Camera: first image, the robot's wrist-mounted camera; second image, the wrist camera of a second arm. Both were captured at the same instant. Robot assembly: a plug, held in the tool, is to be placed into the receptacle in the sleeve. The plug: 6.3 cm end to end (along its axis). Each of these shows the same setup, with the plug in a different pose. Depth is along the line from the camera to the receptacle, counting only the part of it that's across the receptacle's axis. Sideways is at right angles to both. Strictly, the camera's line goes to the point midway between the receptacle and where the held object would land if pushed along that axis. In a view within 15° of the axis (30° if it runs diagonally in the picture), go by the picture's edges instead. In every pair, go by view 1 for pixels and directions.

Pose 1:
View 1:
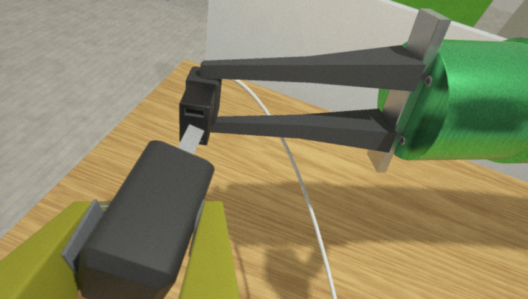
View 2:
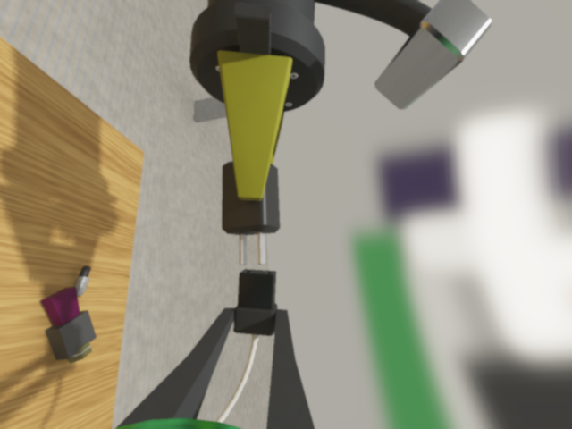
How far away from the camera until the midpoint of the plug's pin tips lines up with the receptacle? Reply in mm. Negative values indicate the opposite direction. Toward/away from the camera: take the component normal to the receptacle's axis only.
-3.6
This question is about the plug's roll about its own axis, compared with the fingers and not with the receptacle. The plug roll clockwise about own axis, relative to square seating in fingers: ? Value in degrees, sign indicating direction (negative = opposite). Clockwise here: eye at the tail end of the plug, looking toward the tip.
26
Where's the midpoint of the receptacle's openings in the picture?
(193, 125)

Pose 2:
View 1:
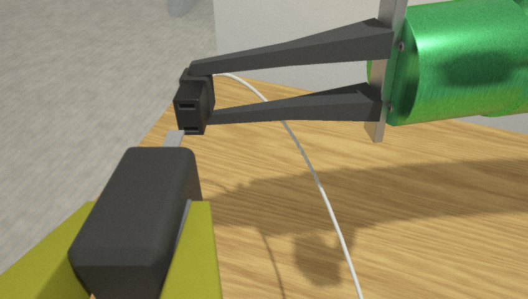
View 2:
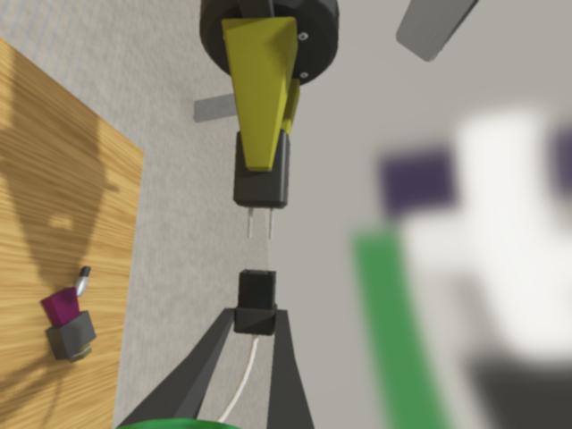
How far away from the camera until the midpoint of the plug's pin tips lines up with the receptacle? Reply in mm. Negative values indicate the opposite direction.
0.0
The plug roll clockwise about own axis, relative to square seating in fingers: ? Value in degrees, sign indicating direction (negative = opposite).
0
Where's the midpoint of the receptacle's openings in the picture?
(188, 118)
